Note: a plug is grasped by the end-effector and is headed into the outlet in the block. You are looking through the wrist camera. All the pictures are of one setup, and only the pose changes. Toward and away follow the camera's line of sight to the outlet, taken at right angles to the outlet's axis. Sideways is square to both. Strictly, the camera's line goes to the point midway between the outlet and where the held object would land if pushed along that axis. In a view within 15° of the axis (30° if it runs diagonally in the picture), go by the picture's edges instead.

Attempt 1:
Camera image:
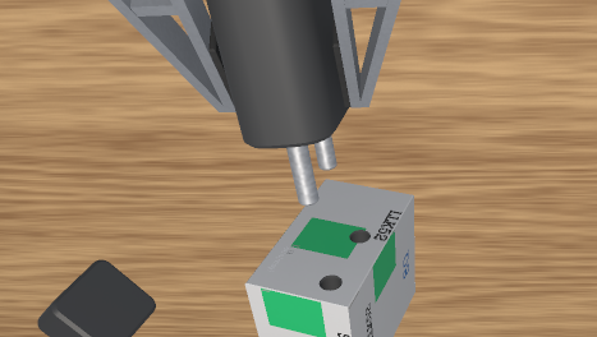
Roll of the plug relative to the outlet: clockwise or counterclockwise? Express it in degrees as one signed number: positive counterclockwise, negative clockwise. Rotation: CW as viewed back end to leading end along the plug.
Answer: 13.1
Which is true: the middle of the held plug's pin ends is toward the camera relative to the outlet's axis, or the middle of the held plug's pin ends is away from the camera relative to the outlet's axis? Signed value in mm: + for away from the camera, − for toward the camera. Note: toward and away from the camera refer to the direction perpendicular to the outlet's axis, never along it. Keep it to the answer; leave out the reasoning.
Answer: -1
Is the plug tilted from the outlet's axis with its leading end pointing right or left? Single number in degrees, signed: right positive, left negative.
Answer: 3.8
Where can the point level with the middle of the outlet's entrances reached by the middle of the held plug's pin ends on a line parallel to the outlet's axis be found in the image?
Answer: x=330, y=262
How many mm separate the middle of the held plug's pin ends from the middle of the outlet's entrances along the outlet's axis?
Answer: 23 mm

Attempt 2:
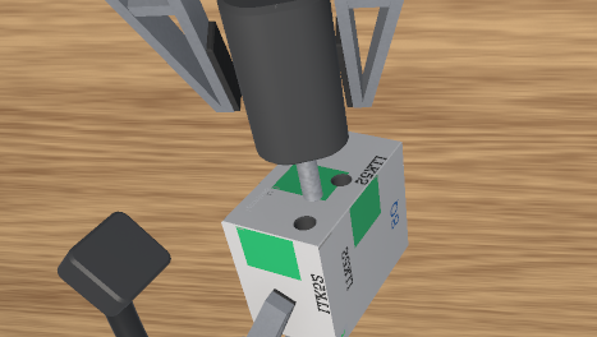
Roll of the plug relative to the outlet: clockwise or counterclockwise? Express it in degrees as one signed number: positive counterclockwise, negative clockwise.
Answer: 40.5
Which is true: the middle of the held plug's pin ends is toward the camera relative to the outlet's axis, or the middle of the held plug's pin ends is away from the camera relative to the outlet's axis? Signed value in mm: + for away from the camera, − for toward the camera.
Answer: -5
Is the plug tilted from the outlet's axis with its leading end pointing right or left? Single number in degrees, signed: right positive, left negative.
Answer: 0.6
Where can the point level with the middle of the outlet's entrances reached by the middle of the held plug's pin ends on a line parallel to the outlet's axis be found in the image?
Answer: x=313, y=214
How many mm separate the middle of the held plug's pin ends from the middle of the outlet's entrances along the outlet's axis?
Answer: 12 mm

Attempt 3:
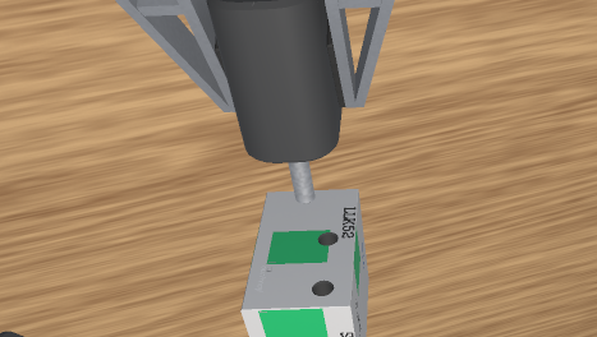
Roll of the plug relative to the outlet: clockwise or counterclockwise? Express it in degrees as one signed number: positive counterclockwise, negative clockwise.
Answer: 0.0
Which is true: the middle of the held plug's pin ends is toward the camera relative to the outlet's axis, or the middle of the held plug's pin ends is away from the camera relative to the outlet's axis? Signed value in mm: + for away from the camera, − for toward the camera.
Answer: 0
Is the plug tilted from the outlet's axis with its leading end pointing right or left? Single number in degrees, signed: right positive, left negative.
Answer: 0.2
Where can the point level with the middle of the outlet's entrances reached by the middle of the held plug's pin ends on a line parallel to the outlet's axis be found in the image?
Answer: x=325, y=262
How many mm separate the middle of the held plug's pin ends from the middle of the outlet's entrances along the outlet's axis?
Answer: 28 mm

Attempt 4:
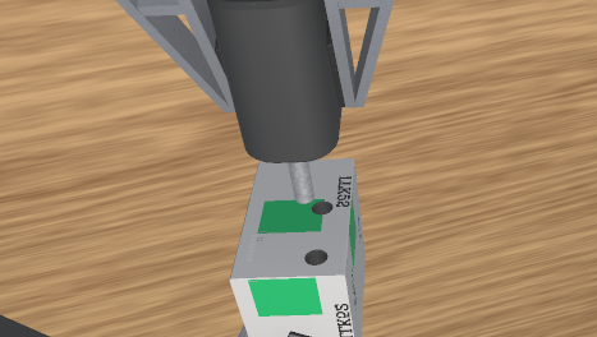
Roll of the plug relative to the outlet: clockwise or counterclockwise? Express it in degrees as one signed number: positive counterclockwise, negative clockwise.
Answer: 0.0
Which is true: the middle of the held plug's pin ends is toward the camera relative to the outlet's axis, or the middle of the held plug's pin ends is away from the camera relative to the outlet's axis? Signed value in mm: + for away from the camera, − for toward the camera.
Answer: 0
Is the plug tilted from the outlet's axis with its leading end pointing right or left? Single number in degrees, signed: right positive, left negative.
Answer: 0.0
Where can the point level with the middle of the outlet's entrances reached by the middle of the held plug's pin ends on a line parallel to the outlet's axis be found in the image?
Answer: x=319, y=231
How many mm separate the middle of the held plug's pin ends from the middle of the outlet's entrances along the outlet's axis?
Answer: 18 mm

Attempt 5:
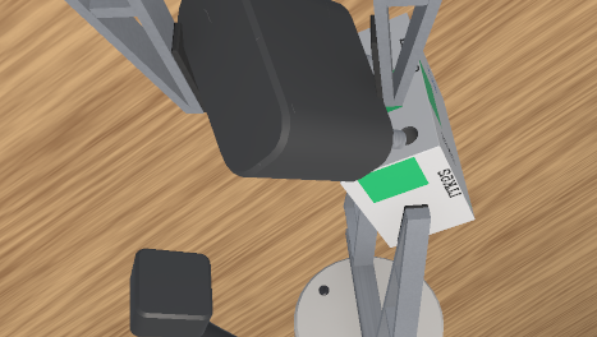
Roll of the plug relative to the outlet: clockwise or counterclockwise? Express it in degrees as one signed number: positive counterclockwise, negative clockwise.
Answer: -0.3
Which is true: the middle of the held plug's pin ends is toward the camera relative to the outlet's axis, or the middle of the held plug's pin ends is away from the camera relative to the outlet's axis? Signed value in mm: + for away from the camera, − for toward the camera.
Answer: -11
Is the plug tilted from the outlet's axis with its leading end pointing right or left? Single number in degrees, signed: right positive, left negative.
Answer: 27.5
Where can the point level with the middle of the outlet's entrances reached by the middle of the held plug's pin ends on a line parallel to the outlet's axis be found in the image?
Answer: x=407, y=141
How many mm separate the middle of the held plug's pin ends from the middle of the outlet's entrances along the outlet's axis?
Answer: 15 mm
